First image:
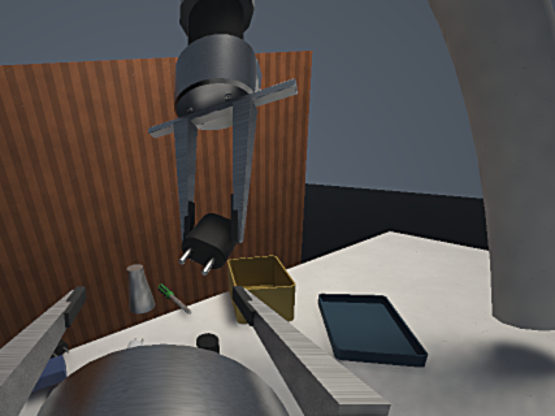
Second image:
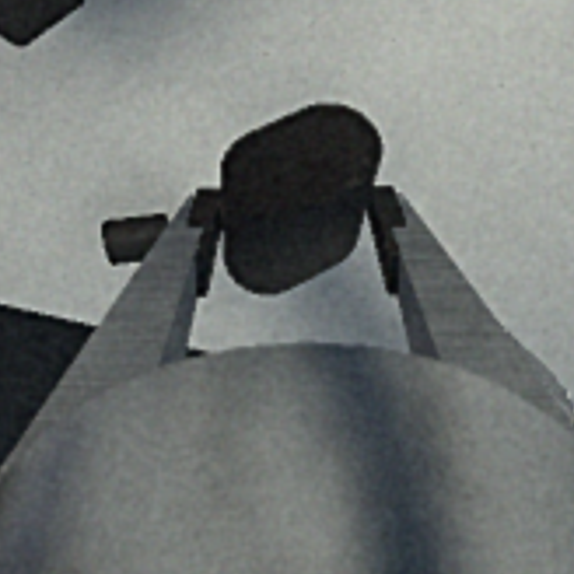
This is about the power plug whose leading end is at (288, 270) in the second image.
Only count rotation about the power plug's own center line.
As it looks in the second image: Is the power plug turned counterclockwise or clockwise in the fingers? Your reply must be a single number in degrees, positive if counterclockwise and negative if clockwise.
+30
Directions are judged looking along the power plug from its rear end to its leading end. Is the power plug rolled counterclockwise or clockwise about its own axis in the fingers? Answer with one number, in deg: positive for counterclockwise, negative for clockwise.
+30
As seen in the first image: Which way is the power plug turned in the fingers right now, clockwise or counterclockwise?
clockwise
